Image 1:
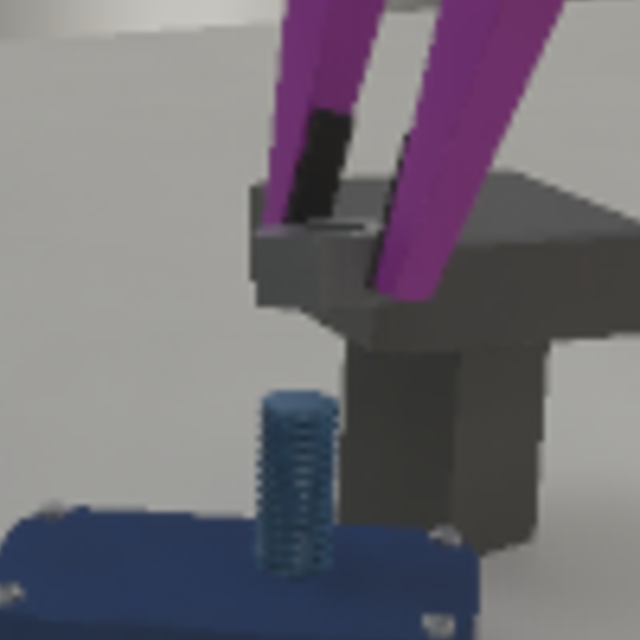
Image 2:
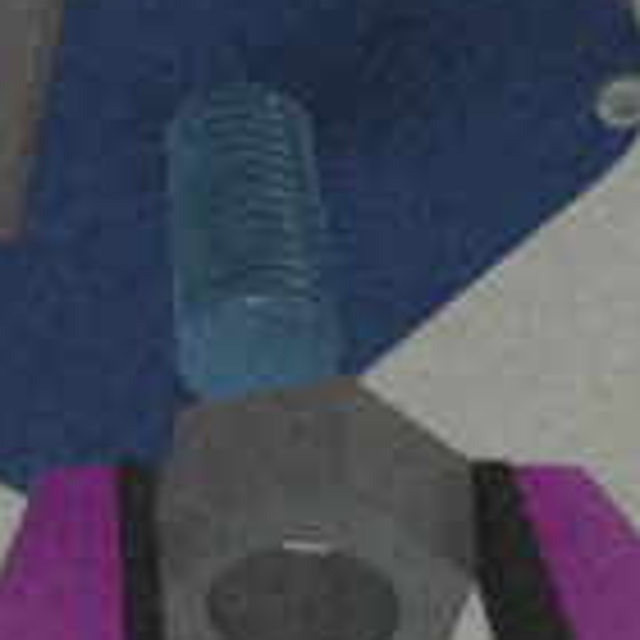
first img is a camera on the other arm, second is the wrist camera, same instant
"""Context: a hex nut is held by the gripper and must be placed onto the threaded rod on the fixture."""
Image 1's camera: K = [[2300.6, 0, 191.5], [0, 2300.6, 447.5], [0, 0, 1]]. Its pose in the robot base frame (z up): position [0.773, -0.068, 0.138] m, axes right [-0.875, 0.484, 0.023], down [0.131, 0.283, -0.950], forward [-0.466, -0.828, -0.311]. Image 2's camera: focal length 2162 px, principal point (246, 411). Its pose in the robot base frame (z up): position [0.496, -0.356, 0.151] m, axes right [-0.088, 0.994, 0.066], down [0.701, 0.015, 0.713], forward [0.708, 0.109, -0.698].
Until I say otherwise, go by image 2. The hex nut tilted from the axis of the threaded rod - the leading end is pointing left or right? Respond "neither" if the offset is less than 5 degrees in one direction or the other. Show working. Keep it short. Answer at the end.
Leading end at (309, 489)
10 mm back along its center line: (303, 607)
If it were straight, that would be at (323, 607)
The difference has a component of 20.3 px left
At about 16.07 px/mm, that's 20.3 / 16.07 = 1.3 mm
Its back end leans asin(1.3 / 10) = 7° that way, so its leading end points right
Answer: right

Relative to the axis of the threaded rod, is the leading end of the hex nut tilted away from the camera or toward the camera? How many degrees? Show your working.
If it were straight, the hex nut would be seen about 48° from end-on
It's seen about 47° from end-on
Its back end leans 48 - 47 = 1° toward the camera, so its leading end points away from the camera
Answer: away, 1 degree

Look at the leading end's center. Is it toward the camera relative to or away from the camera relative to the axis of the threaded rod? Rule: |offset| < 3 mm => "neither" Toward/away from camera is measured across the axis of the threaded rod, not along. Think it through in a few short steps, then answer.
Image 2: leading end at (309, 489), threaded rod at (260, 358)
Image 1: leading end at (327, 300), threaded rod at (299, 400)
Let g be the gap along the axis, d the offset away from image 2's camera, and s the offset to the right in image 2
s ≈ 2.4 mm
In image 2 it looks 8.8 mm out along the axis: 0.7 g + 0.71 d - 0.01 s = 8.8
In image 1 it looks 14.4 mm out along the axis: 0.96 g - 0.19 d - 0.21 s = 14.4
Solving: g = 15.0 mm, d = -2.4 mm
Answer: neither
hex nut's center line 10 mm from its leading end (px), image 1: (324, 230)
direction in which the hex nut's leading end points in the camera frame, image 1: [0.04, 0.98, 0.20]
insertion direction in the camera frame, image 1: [-0.02, 0.95, 0.31]
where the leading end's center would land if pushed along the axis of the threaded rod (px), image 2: (291, 330)
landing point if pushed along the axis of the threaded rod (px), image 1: (322, 401)
